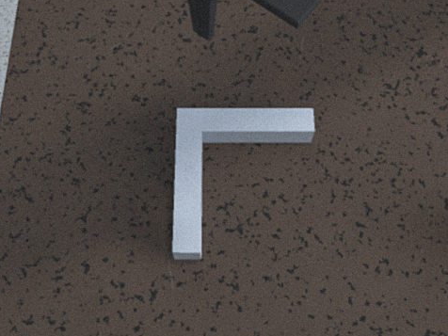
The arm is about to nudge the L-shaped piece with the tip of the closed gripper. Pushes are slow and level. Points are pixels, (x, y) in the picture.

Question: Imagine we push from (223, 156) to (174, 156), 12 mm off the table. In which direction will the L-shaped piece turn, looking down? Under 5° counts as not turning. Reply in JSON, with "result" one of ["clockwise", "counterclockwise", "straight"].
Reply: {"result": "straight"}
